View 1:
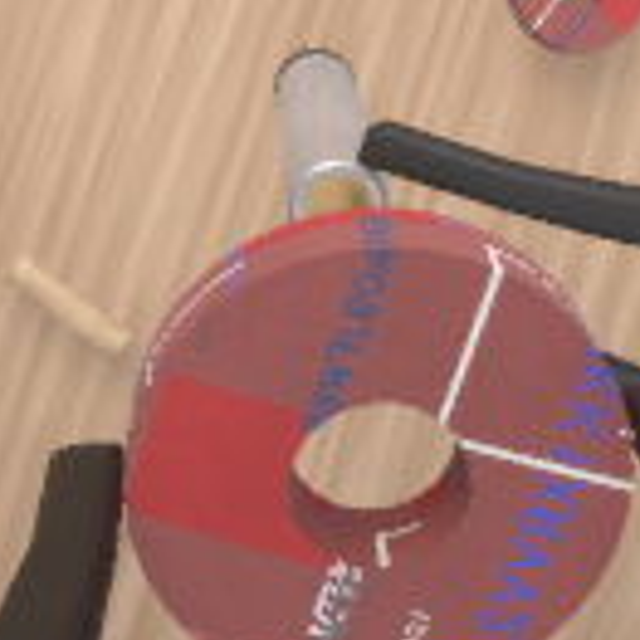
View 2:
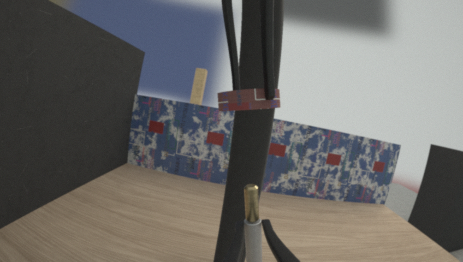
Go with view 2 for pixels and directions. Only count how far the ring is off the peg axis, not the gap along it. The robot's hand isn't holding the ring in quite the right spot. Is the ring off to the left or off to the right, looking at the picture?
It's off to the right.
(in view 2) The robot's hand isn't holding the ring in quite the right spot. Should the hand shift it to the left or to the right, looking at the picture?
It should shift it to the left.
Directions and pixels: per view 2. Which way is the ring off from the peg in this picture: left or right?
right
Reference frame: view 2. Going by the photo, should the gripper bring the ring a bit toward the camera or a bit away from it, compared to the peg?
A bit toward the camera, 2.0 mm.
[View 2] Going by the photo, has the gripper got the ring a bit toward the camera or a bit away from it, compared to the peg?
A bit away from the camera, 2.0 mm.
